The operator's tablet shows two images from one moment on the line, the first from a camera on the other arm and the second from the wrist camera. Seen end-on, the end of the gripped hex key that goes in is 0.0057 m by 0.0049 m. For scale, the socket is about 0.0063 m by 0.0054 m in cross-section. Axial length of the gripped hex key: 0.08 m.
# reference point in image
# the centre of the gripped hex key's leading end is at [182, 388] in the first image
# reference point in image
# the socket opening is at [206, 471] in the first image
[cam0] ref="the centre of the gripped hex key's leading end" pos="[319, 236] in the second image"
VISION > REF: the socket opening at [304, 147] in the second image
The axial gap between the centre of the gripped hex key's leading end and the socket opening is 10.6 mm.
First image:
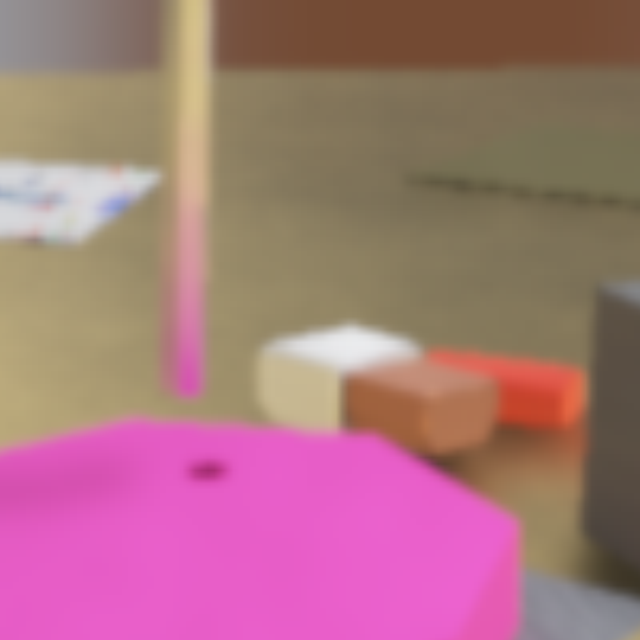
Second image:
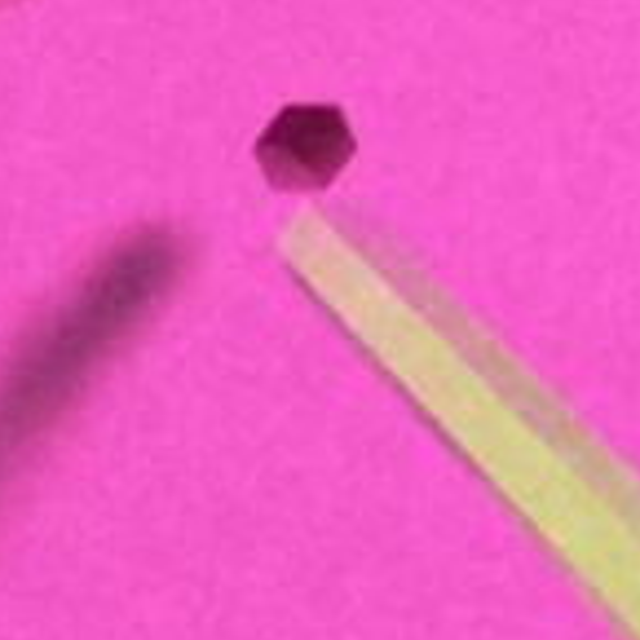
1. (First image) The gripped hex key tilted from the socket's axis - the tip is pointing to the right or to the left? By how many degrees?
Left, 4°
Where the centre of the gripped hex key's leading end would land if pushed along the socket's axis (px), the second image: [262, 162]

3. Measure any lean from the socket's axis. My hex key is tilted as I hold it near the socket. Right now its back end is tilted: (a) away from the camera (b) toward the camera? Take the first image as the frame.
b
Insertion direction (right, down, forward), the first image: [0.08, 0.94, 0.35]
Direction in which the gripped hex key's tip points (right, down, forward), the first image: [0.01, 0.89, 0.47]
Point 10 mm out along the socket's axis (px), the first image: [202, 394]
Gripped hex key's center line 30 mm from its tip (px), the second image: [607, 533]
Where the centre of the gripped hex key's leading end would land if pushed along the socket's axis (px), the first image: [187, 469]
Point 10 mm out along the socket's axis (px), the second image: [360, 217]

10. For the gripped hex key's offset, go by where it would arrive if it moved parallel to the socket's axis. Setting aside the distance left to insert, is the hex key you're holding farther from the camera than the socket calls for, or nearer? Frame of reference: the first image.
Farther

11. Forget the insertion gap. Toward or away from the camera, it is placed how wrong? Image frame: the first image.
Too far away from the camera
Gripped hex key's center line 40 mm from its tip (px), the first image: [185, 76]
